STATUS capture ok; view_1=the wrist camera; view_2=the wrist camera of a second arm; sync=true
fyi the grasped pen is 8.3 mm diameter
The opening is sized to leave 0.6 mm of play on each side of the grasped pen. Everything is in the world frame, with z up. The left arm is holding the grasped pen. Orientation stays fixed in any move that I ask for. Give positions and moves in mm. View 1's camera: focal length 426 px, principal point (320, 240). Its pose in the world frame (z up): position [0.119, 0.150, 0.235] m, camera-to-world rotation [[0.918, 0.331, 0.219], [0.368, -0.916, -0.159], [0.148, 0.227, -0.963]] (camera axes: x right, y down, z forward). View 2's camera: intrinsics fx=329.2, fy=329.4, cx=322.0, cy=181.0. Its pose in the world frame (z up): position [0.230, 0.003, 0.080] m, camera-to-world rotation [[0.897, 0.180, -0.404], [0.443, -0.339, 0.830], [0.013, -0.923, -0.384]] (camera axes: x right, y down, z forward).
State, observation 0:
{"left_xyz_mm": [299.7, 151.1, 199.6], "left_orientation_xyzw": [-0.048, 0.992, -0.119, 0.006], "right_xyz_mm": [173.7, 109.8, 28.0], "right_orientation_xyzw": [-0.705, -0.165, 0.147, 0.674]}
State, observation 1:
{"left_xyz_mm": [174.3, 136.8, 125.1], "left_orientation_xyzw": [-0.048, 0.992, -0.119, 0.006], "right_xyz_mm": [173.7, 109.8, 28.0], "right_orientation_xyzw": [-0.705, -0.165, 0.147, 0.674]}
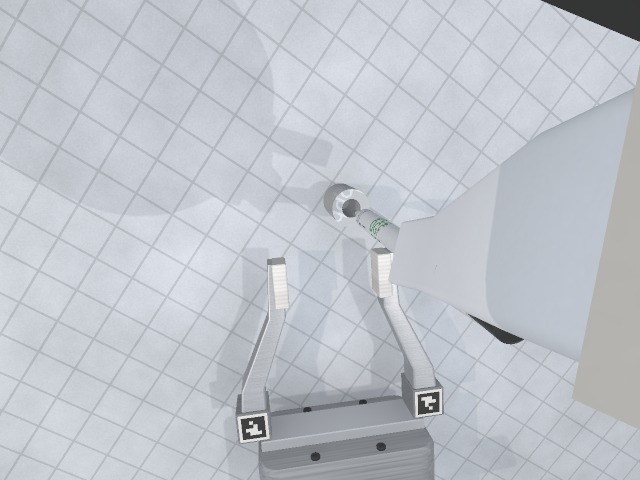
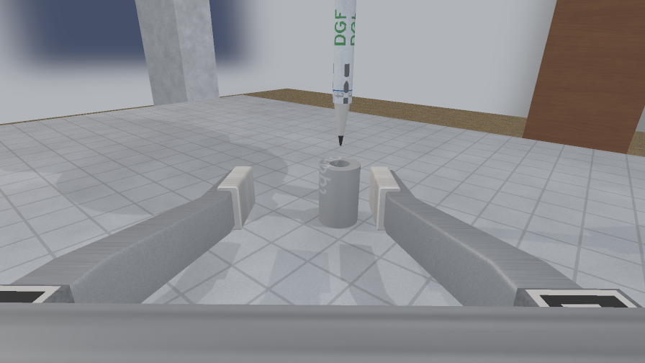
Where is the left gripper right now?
[174.3, 136.8, 125.1]
